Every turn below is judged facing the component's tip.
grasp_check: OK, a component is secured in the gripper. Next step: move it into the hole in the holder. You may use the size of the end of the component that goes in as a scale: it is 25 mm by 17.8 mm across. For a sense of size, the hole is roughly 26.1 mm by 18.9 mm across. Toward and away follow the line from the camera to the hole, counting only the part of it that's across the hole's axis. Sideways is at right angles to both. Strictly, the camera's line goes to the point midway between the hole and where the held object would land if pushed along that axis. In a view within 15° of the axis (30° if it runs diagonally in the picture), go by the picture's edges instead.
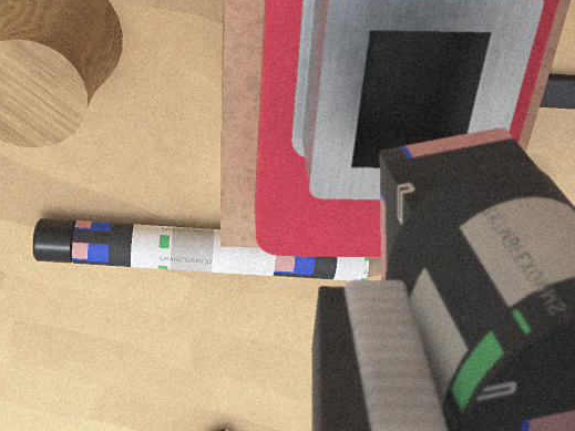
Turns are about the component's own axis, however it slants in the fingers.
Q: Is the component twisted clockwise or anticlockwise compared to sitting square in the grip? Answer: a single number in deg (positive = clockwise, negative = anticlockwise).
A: 9
